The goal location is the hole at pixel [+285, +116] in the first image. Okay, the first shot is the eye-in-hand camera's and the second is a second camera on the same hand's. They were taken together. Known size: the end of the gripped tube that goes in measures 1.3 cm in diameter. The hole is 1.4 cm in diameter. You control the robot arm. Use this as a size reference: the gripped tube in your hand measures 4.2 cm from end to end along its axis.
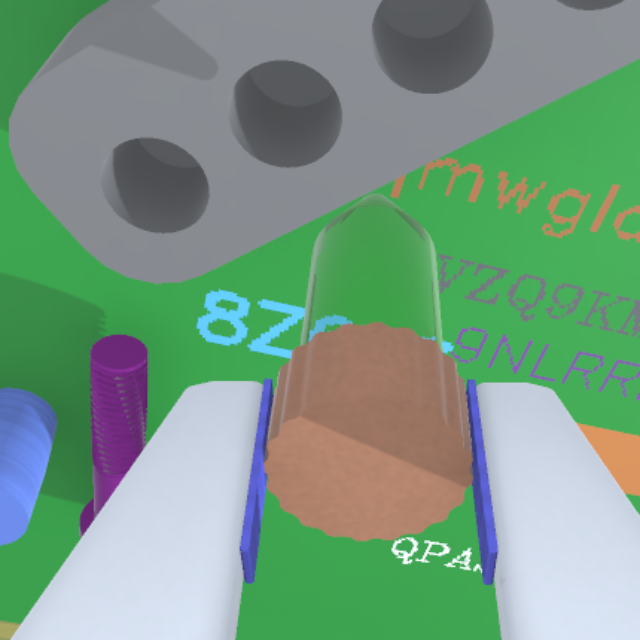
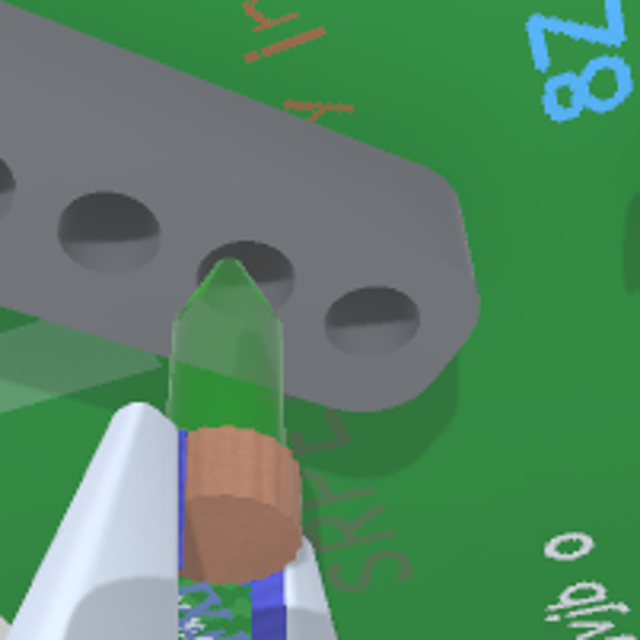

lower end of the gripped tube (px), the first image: (375, 205)

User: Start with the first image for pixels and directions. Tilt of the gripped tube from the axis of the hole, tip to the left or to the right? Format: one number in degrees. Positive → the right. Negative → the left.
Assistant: 1
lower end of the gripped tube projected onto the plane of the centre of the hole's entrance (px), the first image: (375, 158)
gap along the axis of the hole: 11.8 mm
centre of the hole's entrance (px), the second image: (245, 280)

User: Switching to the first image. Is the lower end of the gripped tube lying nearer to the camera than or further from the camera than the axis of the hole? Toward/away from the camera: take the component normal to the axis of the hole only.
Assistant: further

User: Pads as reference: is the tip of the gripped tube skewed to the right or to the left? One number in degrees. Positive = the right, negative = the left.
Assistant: 1
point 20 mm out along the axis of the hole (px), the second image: (246, 382)

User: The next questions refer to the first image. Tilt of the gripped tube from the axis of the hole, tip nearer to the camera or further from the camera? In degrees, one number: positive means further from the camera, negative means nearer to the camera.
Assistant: 1
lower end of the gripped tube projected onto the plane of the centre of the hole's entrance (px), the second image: (229, 209)

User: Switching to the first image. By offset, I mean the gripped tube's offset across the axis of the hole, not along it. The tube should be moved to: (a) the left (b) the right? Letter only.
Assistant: a
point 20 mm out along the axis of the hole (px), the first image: (269, 199)
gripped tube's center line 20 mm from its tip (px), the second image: (226, 384)
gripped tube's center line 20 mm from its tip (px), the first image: (372, 307)
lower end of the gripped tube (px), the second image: (229, 267)
